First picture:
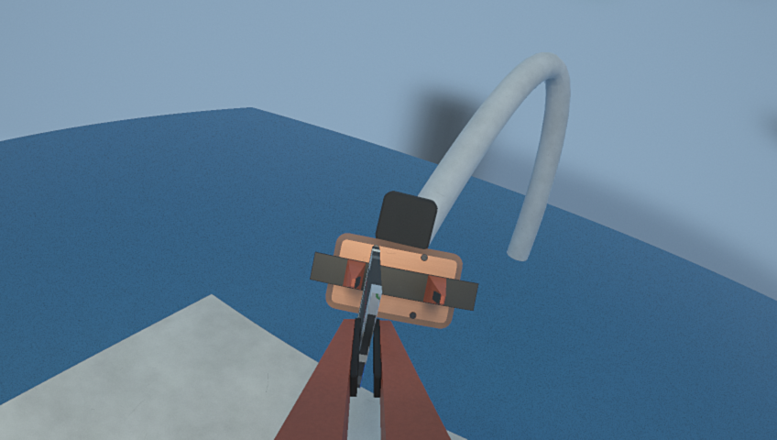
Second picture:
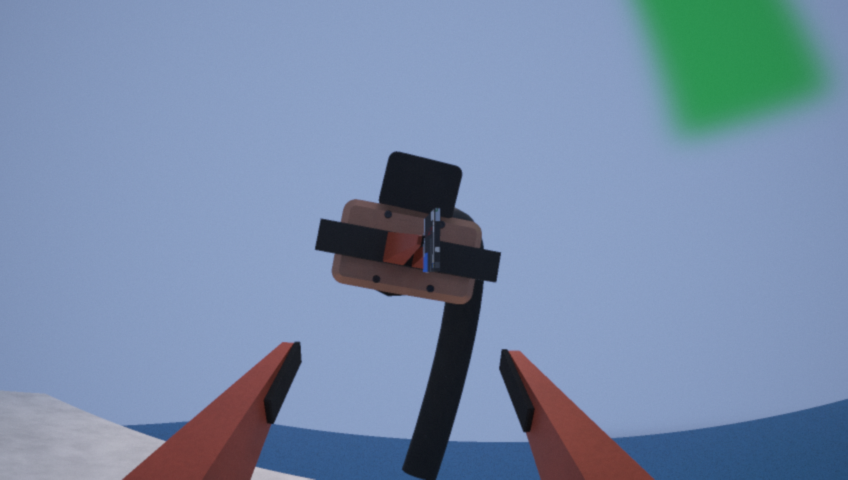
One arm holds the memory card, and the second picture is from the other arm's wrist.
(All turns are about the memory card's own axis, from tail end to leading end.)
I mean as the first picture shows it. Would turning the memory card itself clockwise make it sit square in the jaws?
no

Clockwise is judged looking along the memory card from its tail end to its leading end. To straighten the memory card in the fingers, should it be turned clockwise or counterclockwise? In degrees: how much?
counterclockwise, 9.2°

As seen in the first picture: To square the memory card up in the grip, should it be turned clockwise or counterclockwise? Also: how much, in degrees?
counterclockwise, 9.2°

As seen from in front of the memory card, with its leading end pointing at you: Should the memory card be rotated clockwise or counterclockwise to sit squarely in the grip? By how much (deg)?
clockwise, 9.2°
